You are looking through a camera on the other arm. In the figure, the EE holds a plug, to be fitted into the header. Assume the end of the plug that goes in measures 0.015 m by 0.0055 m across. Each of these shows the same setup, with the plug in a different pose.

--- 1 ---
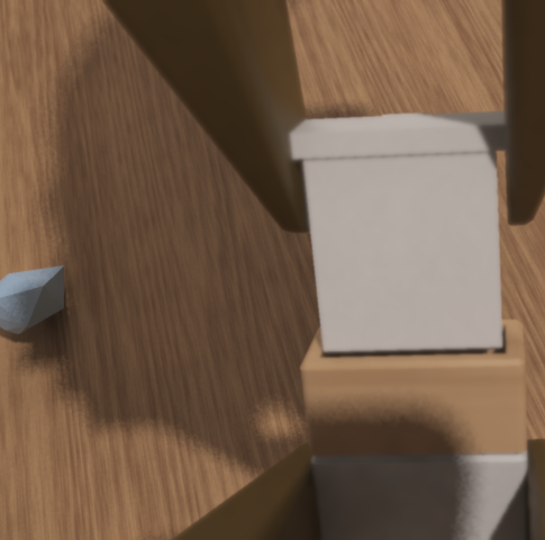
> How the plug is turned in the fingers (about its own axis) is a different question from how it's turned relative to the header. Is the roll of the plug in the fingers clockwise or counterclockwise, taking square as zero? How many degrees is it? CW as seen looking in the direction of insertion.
0 degrees
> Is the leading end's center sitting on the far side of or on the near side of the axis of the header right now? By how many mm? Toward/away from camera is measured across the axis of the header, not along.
0.0 mm
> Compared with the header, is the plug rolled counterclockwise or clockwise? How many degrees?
0 degrees
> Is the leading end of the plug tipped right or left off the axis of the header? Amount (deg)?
0 degrees
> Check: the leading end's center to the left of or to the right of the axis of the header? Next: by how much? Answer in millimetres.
0.0 mm
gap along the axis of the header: 0.1 mm

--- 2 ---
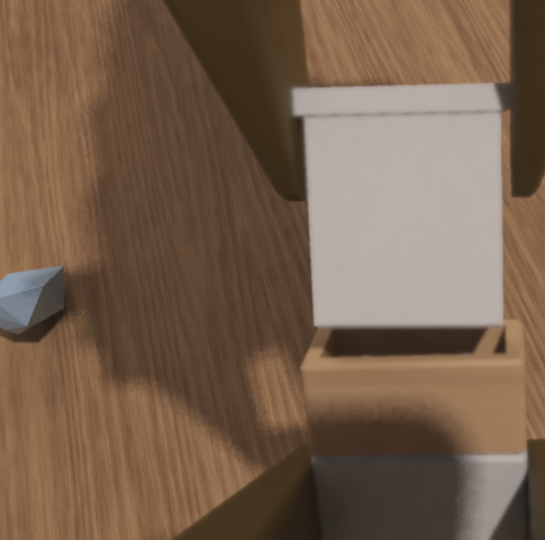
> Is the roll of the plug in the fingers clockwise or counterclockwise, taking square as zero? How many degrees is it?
clockwise, 1 degree
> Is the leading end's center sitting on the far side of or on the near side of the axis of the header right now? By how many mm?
near side, 3.0 mm
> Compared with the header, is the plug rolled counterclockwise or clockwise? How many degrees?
clockwise, 1 degree
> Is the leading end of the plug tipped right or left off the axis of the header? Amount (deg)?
left, 2 degrees
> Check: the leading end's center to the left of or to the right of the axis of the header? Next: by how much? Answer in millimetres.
left, 0.2 mm
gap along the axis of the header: 3.1 mm

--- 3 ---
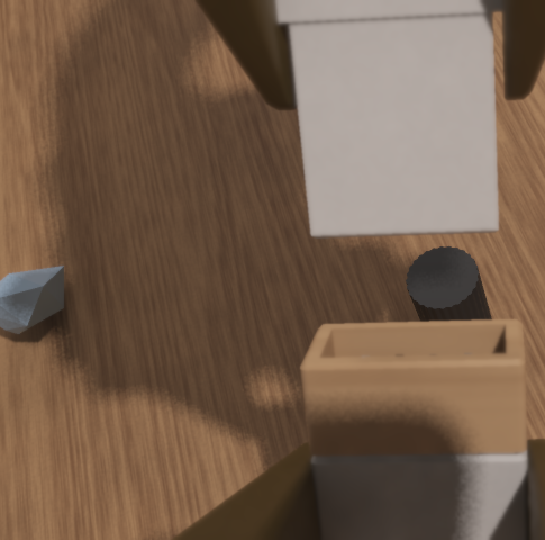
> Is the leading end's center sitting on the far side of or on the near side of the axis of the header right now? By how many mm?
0.0 mm
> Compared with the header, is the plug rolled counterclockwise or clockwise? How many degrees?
0 degrees
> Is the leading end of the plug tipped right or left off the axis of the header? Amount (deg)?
0 degrees
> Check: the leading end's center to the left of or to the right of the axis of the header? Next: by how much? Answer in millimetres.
0.0 mm
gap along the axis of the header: 10.3 mm

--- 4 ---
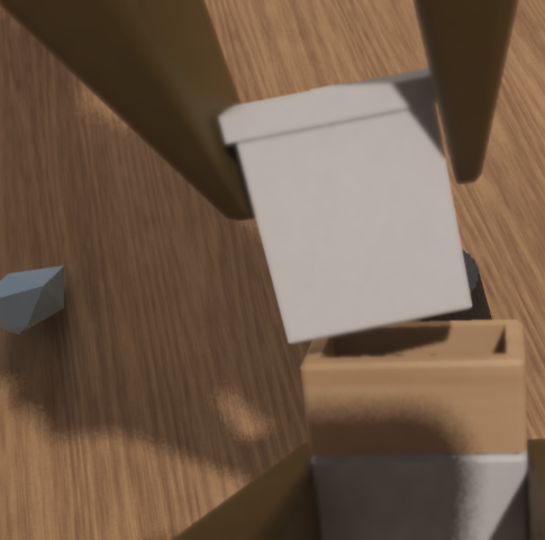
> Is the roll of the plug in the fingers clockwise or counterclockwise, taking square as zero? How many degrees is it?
counterclockwise, 8 degrees
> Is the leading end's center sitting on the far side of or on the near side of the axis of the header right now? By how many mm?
near side, 1.8 mm
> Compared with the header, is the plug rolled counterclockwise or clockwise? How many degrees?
counterclockwise, 8 degrees
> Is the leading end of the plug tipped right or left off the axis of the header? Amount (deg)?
right, 7 degrees
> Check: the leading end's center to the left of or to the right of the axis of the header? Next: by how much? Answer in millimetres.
left, 2.7 mm
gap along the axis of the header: 3.3 mm

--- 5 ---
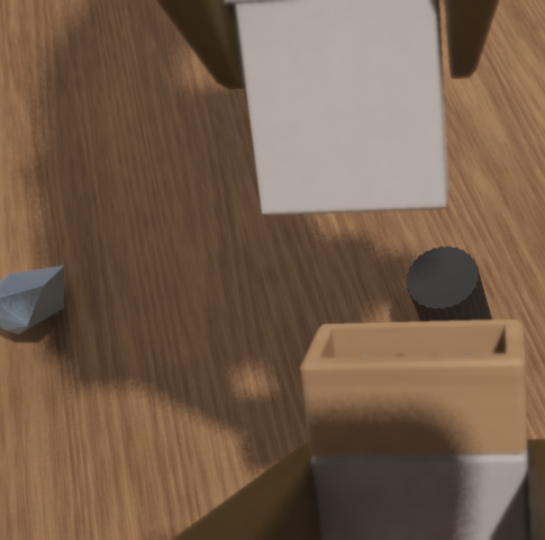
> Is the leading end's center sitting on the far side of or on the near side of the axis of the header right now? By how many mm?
far side, 2.0 mm
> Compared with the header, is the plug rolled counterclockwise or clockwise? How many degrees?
0 degrees
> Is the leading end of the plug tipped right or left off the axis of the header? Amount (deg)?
0 degrees
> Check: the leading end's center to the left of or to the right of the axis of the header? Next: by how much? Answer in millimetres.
left, 3.9 mm
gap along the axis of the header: 12.0 mm

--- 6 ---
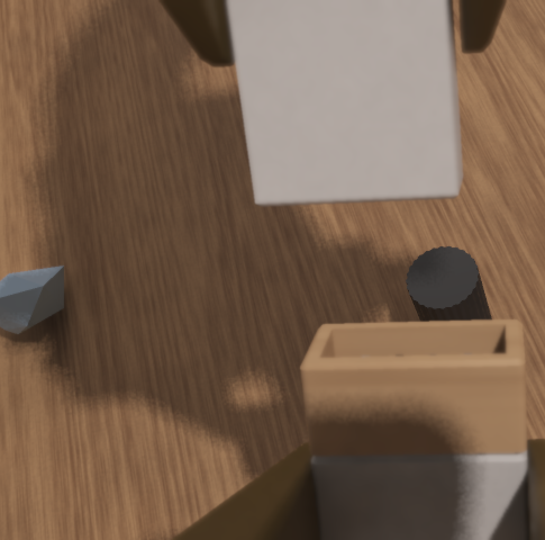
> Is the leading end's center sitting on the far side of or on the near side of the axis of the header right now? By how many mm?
near side, 4.6 mm
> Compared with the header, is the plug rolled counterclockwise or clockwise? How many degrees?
clockwise, 2 degrees
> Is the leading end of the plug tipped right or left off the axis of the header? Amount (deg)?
right, 1 degree
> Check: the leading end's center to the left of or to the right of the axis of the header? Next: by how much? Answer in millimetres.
left, 3.4 mm
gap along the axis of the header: 14.5 mm

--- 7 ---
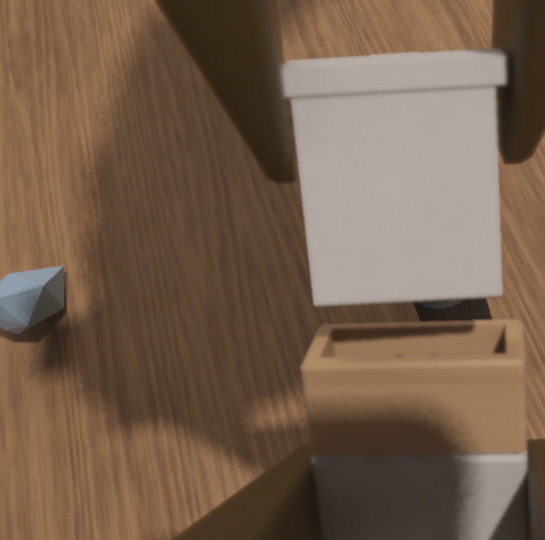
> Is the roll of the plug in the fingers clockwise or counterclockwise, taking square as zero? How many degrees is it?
clockwise, 8 degrees
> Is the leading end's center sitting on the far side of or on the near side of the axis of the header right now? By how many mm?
near side, 1.9 mm
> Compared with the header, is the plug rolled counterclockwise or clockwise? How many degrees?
counterclockwise, 3 degrees
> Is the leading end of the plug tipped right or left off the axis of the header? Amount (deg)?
0 degrees
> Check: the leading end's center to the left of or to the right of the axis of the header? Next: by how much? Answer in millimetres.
left, 0.2 mm
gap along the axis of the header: 5.3 mm

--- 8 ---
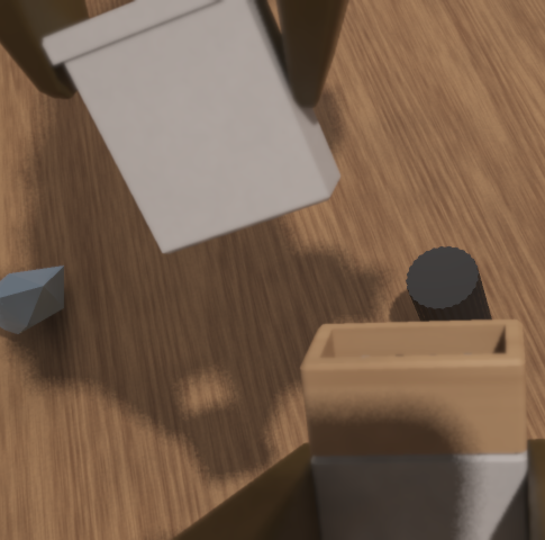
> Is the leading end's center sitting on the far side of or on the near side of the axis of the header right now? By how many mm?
far side, 2.8 mm
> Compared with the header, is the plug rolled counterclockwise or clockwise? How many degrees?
clockwise, 1 degree
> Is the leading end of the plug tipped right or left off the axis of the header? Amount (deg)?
right, 17 degrees
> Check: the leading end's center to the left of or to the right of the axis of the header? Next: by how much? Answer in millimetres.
left, 12.5 mm
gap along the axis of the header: 11.5 mm
